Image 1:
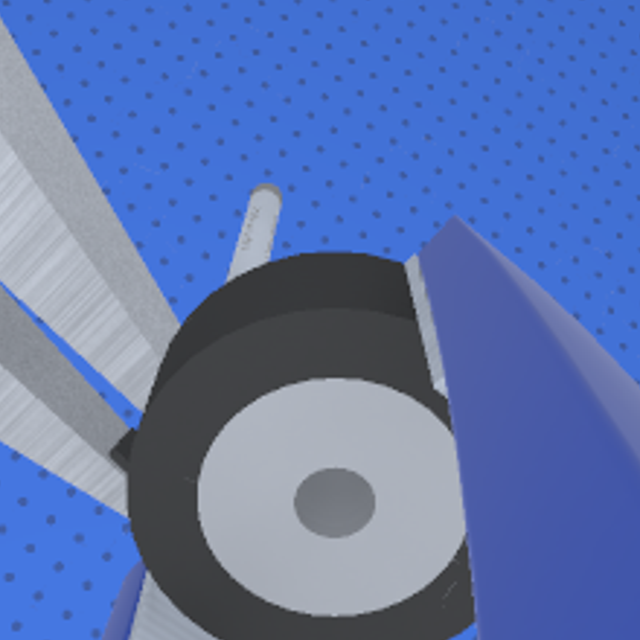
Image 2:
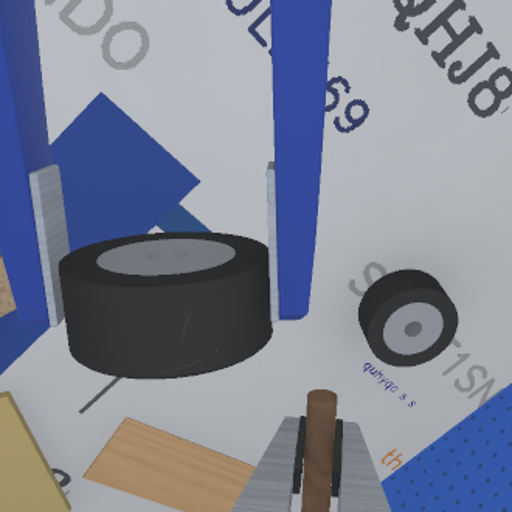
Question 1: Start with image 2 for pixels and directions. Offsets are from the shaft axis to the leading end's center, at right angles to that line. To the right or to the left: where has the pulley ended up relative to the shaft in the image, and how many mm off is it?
To the left, 33.1 mm
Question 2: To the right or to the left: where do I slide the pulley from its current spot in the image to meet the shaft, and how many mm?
To the right, 33.1 mm
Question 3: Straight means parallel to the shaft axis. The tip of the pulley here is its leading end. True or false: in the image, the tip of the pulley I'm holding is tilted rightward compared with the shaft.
True
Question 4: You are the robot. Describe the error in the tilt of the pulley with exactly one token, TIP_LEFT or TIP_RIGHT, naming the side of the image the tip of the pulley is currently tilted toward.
TIP_RIGHT
